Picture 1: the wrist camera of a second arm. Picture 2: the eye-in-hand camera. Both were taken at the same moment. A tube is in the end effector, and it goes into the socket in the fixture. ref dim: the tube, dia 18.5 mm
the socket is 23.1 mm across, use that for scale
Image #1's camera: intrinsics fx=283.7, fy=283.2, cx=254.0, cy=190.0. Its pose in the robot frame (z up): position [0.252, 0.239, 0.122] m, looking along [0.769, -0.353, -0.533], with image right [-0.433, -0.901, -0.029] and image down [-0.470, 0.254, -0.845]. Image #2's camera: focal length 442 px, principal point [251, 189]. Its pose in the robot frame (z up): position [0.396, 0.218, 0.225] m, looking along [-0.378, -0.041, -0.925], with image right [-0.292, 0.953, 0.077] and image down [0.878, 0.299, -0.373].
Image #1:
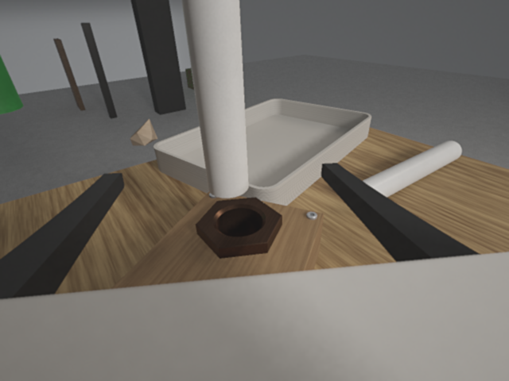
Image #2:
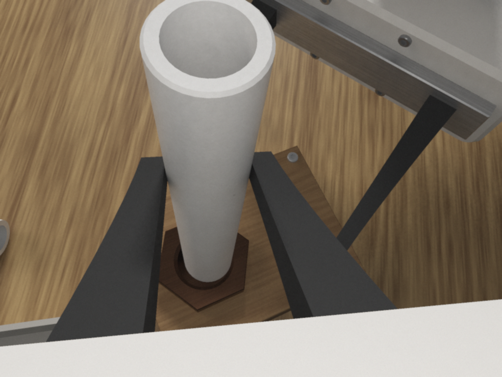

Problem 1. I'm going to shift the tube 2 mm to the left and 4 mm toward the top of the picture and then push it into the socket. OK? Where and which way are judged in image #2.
Yes. It's already straight, so go ahead.
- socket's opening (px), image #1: [239, 219]
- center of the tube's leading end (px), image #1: [228, 186]
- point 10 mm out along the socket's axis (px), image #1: [238, 202]
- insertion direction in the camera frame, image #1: [0.03, 0.85, 0.53]
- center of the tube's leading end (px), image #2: [208, 258]
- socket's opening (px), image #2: [204, 259]
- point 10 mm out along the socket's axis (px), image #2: [203, 254]
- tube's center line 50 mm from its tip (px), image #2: [208, 216]
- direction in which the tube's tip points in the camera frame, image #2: [-0.09, 0.38, 0.92]
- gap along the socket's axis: 18 mm
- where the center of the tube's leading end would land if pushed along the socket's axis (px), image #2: [208, 268]
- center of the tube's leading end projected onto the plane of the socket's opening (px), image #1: [231, 217]

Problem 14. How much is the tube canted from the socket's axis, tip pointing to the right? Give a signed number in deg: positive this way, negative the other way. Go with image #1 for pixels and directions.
0
